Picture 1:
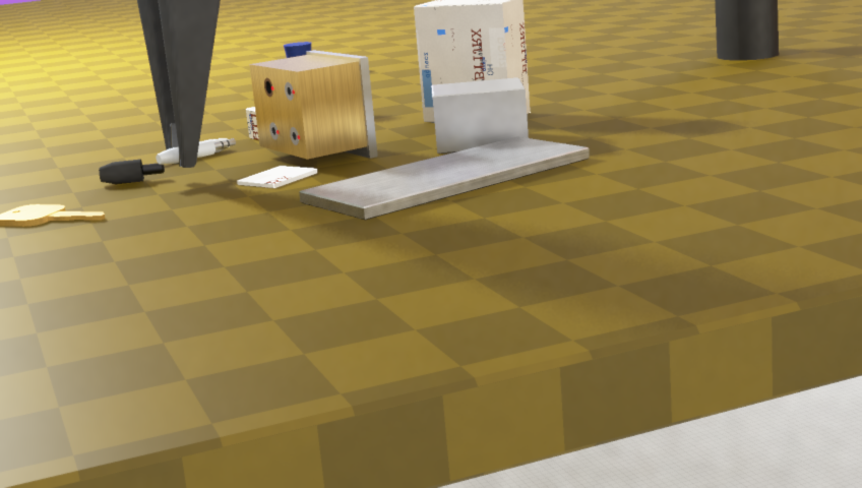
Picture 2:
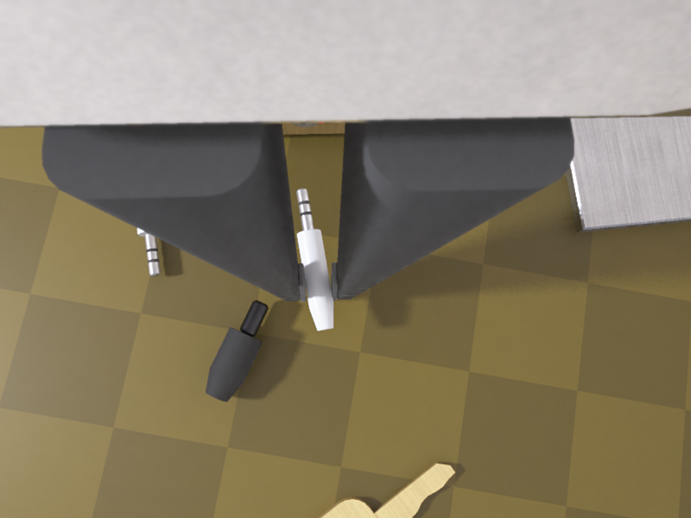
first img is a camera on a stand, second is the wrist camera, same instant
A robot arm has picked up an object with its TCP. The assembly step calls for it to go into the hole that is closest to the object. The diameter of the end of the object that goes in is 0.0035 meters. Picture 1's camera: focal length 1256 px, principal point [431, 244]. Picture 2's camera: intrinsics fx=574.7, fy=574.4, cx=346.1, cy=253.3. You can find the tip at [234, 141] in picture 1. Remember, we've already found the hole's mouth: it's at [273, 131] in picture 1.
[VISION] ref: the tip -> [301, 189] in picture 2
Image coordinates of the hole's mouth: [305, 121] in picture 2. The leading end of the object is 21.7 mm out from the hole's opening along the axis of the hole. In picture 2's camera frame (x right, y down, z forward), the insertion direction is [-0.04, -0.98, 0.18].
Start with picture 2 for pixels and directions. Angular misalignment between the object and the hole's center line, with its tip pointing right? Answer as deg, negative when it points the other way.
-8

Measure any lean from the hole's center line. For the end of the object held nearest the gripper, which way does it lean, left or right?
right

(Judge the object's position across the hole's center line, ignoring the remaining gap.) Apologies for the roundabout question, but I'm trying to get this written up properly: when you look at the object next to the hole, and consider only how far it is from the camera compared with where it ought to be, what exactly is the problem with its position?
It's too far from the camera

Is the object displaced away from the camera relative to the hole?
Yes
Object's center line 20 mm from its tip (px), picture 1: [201, 149]
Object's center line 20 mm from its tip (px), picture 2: [312, 251]
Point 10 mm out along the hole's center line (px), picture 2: [306, 151]
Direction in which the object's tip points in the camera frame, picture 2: [-0.18, -0.97, 0.17]
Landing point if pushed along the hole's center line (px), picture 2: [300, 123]
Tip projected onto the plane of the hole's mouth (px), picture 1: [272, 134]
